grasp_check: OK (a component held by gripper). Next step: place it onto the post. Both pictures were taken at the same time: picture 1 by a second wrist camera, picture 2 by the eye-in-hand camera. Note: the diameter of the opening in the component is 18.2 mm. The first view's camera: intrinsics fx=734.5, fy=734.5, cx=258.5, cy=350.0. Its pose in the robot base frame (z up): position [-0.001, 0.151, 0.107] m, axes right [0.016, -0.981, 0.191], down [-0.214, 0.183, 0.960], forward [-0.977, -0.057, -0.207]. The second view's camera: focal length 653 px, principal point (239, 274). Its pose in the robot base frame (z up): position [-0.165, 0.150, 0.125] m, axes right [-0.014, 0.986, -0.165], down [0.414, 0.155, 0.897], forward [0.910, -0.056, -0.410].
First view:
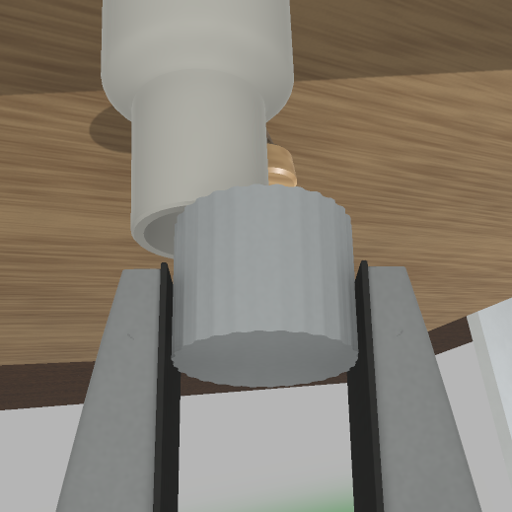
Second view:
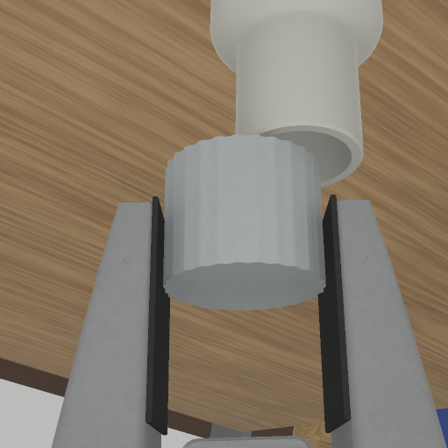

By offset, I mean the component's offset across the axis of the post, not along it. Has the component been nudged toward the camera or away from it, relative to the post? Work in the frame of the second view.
Away from it
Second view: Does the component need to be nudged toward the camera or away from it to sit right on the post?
Toward it
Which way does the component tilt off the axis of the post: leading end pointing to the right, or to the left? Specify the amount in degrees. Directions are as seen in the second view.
1° left
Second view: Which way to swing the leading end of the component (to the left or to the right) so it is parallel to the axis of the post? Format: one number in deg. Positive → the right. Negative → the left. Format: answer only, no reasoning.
+1
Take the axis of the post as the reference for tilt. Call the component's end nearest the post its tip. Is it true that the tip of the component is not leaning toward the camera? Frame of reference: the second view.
No
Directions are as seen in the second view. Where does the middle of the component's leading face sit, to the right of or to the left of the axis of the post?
left
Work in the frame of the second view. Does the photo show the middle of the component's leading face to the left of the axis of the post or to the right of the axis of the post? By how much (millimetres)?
8 mm left
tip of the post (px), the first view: (201, 235)
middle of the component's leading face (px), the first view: (263, 230)
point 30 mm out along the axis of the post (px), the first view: (205, 472)
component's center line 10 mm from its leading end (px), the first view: (264, 305)
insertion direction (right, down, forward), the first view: [-0.04, -0.96, 0.27]
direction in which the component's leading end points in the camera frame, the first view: [-0.01, -0.95, 0.32]
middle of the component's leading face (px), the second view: (242, 173)
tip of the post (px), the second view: (298, 160)
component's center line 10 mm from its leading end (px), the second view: (243, 239)
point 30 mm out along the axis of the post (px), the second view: (304, 374)
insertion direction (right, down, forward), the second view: [0.01, -0.93, 0.36]
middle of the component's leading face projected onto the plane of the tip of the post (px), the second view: (242, 169)
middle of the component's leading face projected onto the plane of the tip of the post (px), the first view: (262, 224)
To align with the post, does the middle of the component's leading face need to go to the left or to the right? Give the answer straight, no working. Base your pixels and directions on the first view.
left
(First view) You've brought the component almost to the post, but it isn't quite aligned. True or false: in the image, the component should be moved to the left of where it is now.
True
